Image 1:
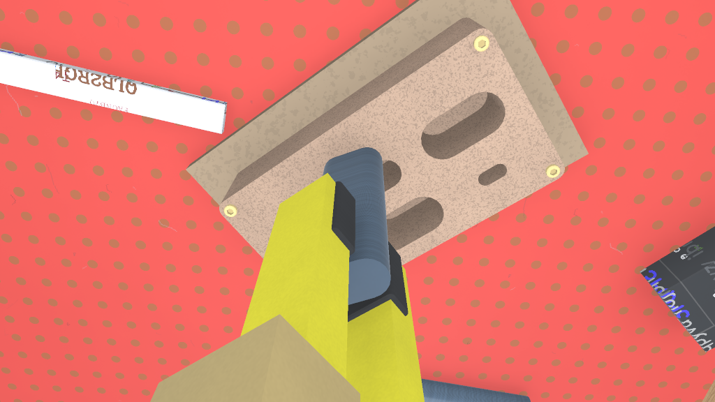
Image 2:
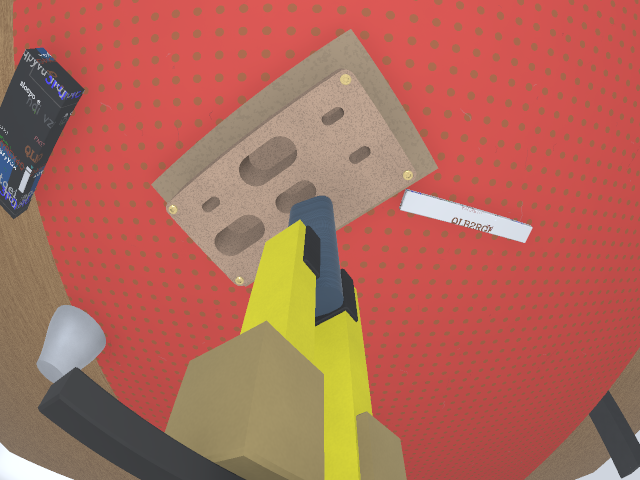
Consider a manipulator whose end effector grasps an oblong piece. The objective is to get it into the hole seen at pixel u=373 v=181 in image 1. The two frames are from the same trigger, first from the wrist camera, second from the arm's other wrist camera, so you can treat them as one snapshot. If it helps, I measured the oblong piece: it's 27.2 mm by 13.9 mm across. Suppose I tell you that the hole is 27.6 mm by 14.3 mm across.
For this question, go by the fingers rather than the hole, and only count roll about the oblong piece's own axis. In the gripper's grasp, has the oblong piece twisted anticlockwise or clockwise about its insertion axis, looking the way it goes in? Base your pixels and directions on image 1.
Clockwise
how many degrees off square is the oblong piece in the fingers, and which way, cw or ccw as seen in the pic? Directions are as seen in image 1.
14.7° cw
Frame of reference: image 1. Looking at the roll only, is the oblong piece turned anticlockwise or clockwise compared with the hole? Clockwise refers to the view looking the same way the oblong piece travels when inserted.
Clockwise
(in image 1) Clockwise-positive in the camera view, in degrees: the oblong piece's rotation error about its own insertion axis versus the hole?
14.7°
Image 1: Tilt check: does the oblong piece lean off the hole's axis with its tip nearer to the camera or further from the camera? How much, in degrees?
Further, 1.0°
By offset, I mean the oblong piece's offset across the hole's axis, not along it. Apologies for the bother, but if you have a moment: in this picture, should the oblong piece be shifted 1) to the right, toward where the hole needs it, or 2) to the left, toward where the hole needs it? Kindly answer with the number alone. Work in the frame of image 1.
1
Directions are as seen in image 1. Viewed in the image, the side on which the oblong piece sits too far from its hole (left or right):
Left
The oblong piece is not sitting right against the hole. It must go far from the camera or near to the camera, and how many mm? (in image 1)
Far from the camera, by 8.0 mm.
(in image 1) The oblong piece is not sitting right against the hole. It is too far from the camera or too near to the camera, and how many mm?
Too near to the camera, by 8.0 mm.
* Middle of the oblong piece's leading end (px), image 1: (353, 166)
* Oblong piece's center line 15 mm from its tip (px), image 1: (352, 179)
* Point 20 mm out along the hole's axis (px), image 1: (374, 202)
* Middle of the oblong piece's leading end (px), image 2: (311, 209)
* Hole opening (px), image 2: (295, 197)
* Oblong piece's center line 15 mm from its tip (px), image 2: (311, 220)
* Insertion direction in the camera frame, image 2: [-0.01, -0.49, 0.87]
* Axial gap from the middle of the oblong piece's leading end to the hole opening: 0.3 mm
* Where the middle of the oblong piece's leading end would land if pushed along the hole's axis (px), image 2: (311, 209)
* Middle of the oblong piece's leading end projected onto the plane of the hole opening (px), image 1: (353, 166)
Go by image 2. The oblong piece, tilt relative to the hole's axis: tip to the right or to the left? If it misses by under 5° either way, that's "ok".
ok
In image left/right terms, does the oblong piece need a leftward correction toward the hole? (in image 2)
Yes
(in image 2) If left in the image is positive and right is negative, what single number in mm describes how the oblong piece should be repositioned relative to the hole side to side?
+10.3 mm
